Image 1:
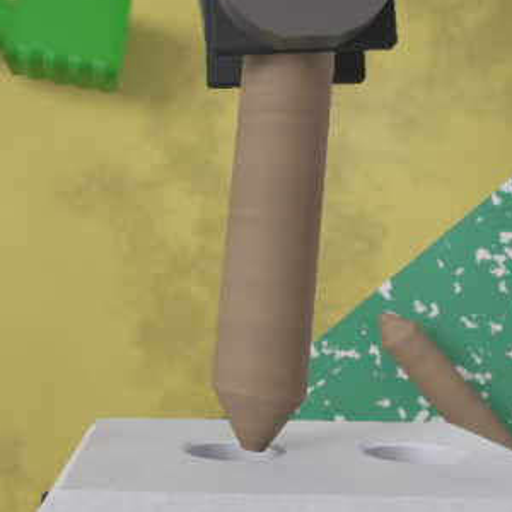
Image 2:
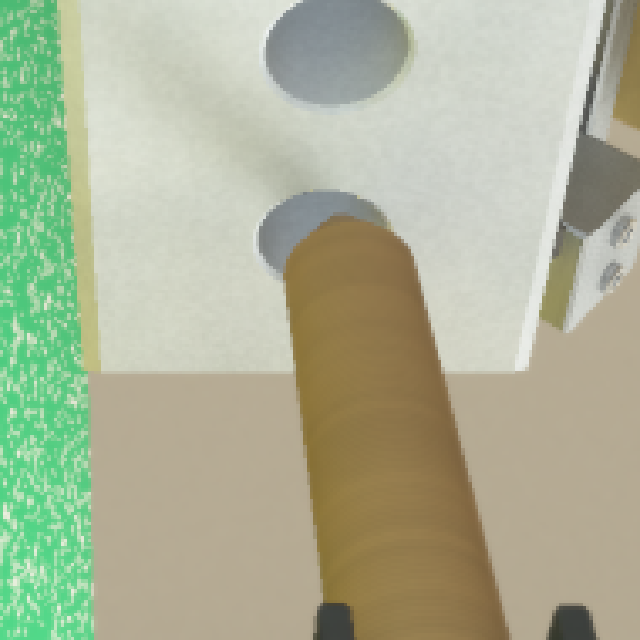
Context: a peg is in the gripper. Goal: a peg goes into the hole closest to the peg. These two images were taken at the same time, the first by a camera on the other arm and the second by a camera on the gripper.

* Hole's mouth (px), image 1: (232, 449)
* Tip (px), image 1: (253, 449)
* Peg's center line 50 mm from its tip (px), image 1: (287, 63)
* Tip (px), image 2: (340, 225)
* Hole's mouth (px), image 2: (322, 241)
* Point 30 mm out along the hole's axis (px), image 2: (359, 513)
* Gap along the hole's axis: 0 mm
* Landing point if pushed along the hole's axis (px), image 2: (340, 222)
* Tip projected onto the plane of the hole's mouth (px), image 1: (253, 451)

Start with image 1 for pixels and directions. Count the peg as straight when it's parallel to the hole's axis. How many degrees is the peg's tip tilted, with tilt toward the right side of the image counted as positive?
-6°

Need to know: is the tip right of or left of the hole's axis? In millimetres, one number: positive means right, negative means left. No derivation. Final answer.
3

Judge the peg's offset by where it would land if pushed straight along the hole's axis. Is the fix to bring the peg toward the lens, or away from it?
Away from the lens, 1 mm.

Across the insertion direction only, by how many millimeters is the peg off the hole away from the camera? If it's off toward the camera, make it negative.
-1 mm
